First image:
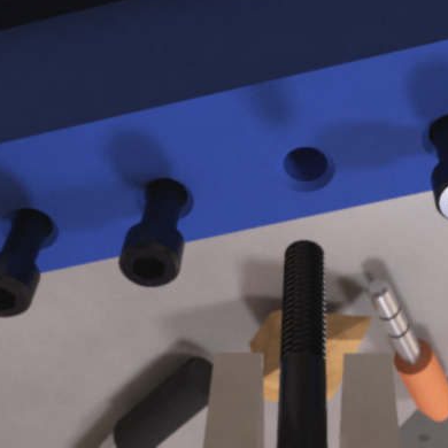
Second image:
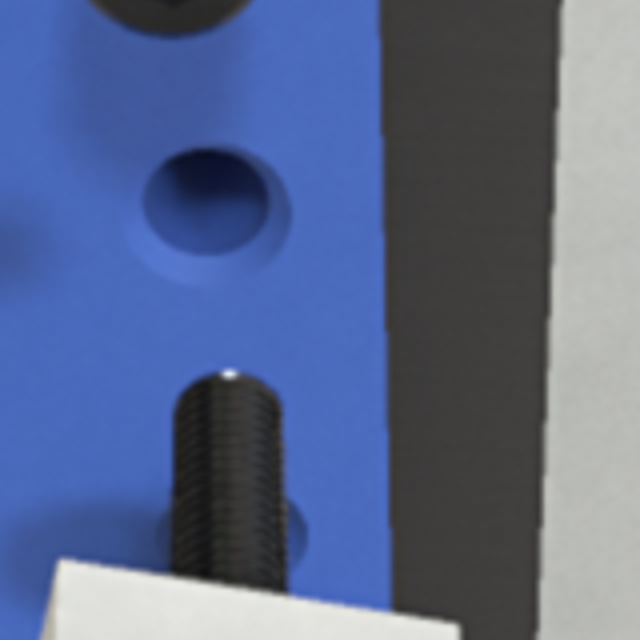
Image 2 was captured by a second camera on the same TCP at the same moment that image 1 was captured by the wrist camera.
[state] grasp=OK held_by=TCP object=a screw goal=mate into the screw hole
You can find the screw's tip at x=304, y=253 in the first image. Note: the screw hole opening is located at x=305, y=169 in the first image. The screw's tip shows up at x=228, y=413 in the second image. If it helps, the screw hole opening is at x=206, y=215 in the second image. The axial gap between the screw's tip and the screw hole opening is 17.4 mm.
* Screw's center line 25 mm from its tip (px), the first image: x=302, y=411
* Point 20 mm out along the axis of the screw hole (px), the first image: x=304, y=261
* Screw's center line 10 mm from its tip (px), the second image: x=229, y=541
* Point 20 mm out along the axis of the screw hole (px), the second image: x=205, y=441
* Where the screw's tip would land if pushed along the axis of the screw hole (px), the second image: x=226, y=219
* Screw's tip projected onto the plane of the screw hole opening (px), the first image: x=305, y=174
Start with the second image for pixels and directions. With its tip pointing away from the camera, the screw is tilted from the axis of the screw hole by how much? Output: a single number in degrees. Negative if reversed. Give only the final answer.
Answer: 0
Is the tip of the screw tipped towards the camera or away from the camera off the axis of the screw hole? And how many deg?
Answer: 0 degrees
